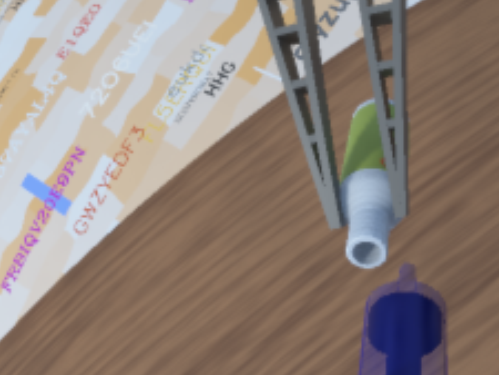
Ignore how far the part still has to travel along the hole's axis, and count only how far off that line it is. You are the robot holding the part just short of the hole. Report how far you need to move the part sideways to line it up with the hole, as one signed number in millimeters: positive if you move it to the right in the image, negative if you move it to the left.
-12.0 mm
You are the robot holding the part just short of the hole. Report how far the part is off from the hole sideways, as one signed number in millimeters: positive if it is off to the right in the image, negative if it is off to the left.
+12.0 mm
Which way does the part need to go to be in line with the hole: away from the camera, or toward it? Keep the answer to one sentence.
It needs to go toward the camera.
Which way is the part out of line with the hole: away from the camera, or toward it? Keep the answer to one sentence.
It is out of line away from the camera.
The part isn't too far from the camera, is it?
Yes, it is.
